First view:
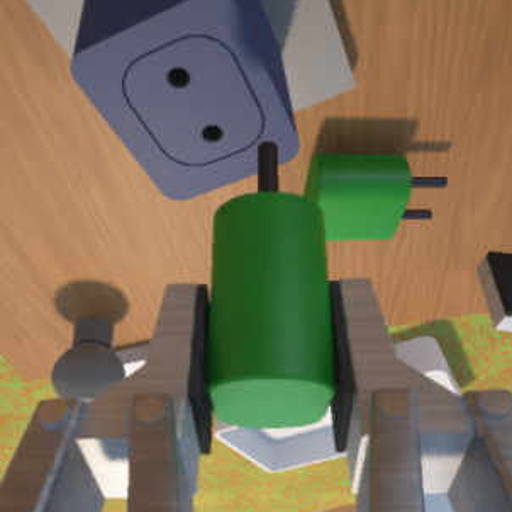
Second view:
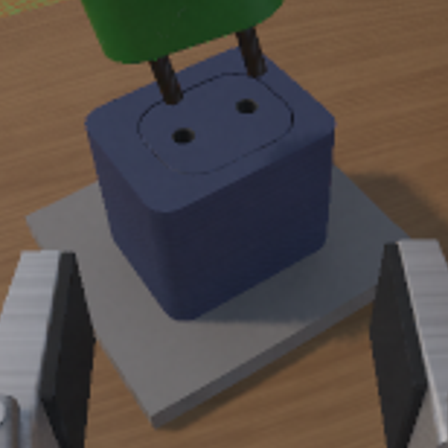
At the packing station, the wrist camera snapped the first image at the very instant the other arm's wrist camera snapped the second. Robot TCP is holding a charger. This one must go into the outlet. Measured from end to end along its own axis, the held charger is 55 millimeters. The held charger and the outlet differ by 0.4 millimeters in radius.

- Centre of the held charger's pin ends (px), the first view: (267, 172)
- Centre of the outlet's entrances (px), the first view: (196, 107)
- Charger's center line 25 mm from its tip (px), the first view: (268, 267)
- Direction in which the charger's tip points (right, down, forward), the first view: [0.01, -0.89, 0.45]
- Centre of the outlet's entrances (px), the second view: (215, 120)
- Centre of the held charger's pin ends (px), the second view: (216, 86)
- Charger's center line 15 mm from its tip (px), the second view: (197, 31)
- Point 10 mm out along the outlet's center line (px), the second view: (213, 90)
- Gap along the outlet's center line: 25 mm
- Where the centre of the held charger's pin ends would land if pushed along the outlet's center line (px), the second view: (222, 165)
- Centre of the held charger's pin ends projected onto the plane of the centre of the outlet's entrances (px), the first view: (258, 107)
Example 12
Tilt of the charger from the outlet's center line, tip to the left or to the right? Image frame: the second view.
Right
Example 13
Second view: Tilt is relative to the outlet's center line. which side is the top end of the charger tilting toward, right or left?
left
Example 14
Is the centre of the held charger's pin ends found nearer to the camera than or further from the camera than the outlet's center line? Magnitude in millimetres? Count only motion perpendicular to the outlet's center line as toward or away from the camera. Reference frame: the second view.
16 mm nearer
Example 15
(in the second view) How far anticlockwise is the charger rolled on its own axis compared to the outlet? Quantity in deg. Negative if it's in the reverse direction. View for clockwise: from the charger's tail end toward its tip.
-21
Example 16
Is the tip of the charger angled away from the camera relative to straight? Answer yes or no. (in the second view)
no
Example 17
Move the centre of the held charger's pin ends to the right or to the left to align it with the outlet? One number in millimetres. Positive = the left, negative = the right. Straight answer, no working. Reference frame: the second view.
+1
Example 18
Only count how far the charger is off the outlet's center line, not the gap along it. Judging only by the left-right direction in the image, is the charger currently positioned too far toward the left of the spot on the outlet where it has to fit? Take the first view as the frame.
No
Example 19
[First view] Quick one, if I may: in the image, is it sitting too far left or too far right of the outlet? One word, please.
right
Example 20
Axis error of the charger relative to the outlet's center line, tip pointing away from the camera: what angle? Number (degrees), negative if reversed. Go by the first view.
-11
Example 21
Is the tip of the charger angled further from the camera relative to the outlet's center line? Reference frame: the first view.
No
